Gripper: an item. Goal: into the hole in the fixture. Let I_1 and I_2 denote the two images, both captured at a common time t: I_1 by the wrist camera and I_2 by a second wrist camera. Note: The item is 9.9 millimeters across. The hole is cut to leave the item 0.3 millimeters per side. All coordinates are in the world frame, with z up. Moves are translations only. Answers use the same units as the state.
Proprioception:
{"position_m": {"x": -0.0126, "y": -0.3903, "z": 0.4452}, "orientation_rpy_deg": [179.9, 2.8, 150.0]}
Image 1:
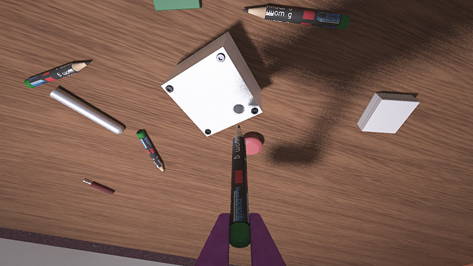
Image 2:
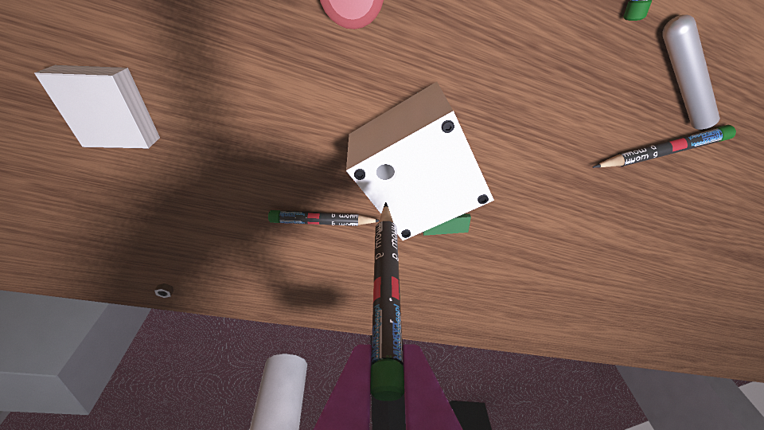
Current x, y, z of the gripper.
{"x": -0.0126, "y": -0.3903, "z": 0.4452}

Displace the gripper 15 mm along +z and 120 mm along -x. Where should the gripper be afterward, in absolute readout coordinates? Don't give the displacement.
{"x": -0.1326, "y": -0.3903, "z": 0.4602}

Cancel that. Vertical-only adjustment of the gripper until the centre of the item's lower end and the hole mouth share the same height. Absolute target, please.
{"x": -0.0126, "y": -0.3903, "z": 0.4206}
